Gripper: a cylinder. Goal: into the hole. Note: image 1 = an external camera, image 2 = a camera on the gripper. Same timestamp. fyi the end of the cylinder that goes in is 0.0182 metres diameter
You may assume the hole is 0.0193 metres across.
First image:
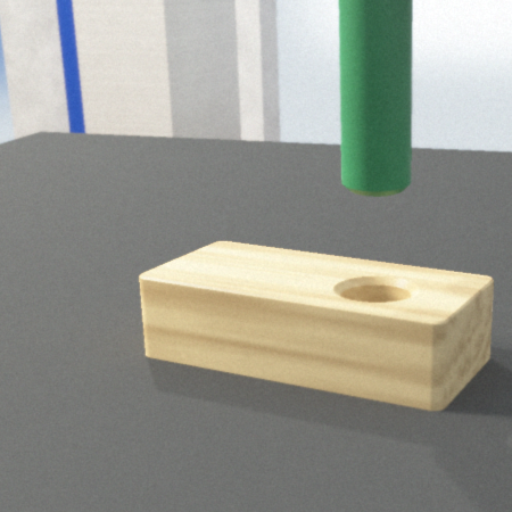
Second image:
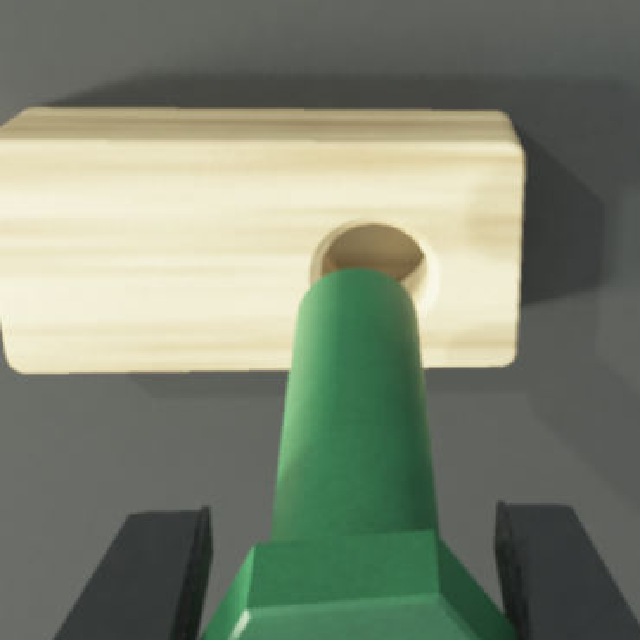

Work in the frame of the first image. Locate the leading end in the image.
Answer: (376, 188)
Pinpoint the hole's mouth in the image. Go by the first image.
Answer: (376, 288)
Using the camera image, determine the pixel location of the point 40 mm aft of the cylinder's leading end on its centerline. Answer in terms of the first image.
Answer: (375, 29)
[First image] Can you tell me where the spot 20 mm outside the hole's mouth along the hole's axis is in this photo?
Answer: (376, 215)
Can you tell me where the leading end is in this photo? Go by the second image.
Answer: (357, 316)
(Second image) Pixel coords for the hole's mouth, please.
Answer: (374, 278)
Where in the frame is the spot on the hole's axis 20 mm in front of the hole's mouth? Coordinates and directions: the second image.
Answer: (373, 326)
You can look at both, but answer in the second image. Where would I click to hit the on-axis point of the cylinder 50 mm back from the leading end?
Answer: (356, 539)
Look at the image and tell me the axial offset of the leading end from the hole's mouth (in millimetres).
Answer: 26.0 mm
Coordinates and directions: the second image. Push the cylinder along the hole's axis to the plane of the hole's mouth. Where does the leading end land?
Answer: (362, 254)
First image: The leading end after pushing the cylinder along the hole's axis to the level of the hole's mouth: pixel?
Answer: (375, 283)
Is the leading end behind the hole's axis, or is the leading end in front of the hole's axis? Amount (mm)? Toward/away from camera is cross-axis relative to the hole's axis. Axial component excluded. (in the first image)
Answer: Behind, 5.0 mm
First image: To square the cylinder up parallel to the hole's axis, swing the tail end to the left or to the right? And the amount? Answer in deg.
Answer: Right, 1°
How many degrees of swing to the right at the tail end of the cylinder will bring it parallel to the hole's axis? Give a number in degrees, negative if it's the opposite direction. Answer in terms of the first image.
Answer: 1
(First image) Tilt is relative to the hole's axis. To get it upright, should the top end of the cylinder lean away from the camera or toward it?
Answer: away
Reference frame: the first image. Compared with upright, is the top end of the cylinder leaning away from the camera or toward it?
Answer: toward
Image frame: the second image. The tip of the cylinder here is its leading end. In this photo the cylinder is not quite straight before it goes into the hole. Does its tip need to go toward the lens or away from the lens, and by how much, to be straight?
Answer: Away from the lens, 4°
